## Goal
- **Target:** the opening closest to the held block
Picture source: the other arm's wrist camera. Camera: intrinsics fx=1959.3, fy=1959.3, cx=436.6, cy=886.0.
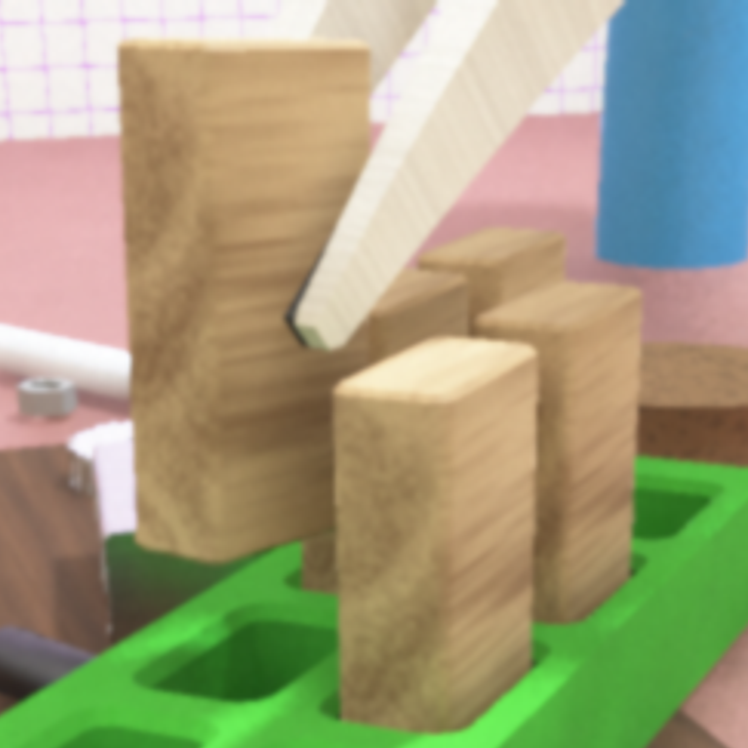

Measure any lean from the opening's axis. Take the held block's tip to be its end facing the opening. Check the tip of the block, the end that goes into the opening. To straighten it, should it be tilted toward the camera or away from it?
Away from it
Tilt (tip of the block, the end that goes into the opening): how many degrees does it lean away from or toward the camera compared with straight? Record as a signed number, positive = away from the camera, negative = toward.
-2°
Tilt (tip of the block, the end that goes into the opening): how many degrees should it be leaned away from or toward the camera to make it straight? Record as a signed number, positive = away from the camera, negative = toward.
2°
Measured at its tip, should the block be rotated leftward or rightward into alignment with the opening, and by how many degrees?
Rightward, 2°
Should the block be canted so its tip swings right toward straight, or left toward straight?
Right
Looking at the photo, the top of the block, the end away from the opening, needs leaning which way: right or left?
left
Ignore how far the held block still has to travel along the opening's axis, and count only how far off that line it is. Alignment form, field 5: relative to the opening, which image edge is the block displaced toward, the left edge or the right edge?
Right edge
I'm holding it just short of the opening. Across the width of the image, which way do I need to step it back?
To the left.
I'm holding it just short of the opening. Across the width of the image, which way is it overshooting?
To the right.
